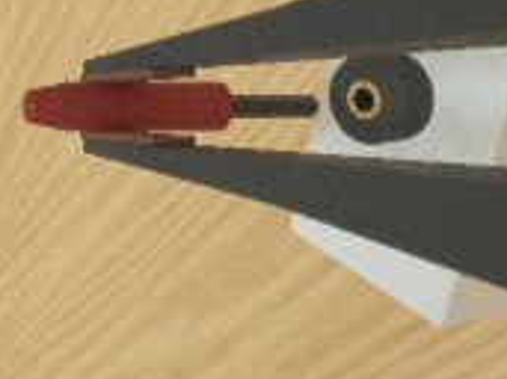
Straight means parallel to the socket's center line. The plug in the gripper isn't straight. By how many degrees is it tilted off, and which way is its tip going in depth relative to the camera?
8°, tip toward the camera
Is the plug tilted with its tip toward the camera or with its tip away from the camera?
It's tilted 8° with its tip toward the camera.
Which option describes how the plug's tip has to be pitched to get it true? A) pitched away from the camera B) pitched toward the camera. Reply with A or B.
A
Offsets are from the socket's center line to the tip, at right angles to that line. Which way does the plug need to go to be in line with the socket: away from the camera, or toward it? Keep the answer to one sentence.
It needs to go toward the camera.
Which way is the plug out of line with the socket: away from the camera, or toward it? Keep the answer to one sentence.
It is out of line away from the camera.
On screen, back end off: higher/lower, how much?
Higher, 7°
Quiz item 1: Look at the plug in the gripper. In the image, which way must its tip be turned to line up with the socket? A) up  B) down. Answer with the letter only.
A
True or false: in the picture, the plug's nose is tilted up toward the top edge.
False
